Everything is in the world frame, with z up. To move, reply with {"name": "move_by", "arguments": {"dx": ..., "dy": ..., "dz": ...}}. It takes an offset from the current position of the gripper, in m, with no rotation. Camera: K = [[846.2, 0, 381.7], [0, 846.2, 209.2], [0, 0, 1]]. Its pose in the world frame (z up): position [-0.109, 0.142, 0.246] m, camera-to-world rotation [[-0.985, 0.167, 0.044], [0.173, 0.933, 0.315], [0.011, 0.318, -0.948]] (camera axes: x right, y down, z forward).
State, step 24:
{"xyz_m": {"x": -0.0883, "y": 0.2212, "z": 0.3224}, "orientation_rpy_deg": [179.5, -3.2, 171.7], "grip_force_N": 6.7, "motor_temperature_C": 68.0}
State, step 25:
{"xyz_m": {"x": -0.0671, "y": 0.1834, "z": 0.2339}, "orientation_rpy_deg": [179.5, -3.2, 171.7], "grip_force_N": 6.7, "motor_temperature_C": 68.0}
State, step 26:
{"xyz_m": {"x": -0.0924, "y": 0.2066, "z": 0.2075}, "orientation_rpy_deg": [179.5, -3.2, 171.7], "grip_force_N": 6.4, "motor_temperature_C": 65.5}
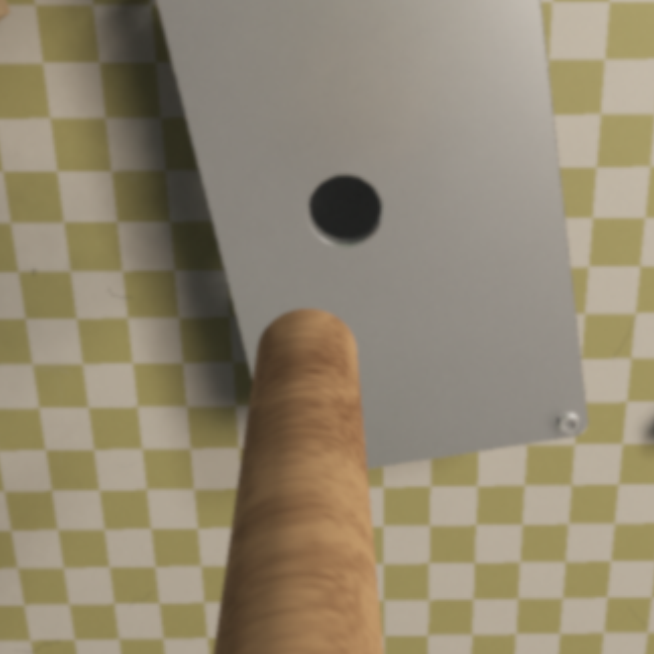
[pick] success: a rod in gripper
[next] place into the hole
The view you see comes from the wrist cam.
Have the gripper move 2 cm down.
{"name": "move_by", "arguments": {"dx": 0.0000, "dy": 0.0000, "dz": -0.0200}}
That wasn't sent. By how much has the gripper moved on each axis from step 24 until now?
{"x": -0.0041, "y": -0.0146, "z": -0.1149}
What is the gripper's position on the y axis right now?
0.2066
